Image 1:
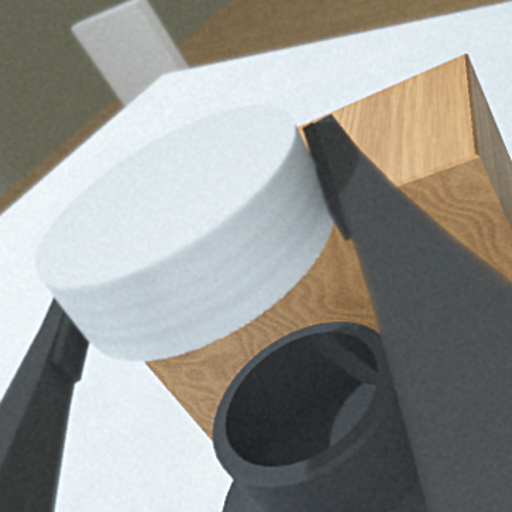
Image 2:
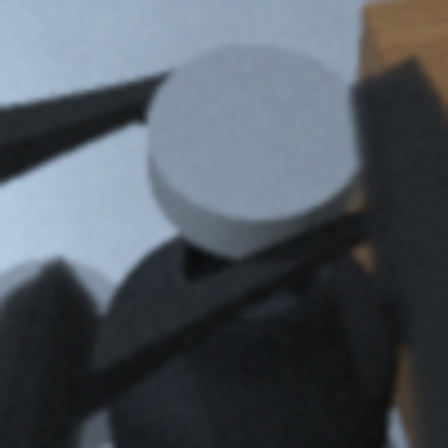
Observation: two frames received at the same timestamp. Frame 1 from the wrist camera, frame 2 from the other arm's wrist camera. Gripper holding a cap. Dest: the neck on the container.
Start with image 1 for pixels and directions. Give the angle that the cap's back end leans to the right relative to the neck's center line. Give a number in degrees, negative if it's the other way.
3
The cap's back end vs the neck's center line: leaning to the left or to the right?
right
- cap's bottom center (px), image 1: (205, 260)
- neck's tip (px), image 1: (298, 394)
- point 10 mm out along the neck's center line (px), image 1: (268, 353)
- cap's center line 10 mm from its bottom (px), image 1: (171, 205)
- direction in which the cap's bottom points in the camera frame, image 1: [0.46, 0.75, 0.48]
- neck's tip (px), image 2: (250, 262)
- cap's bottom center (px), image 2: (254, 171)
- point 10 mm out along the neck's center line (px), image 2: (250, 232)
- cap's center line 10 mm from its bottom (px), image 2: (255, 139)
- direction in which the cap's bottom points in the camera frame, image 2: [-0.04, 0.49, 0.87]
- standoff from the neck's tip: 29.2 mm
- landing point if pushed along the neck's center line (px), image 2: (253, 262)
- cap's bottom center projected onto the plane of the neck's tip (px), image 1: (300, 390)
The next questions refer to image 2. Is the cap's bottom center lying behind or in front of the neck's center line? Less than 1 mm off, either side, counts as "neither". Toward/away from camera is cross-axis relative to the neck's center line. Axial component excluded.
neither
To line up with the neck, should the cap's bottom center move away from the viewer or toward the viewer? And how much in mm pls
away, 0.1 mm
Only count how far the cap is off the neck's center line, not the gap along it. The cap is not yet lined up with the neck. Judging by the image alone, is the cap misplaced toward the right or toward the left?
Toward the right
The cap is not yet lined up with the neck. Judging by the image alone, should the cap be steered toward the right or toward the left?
Toward the left
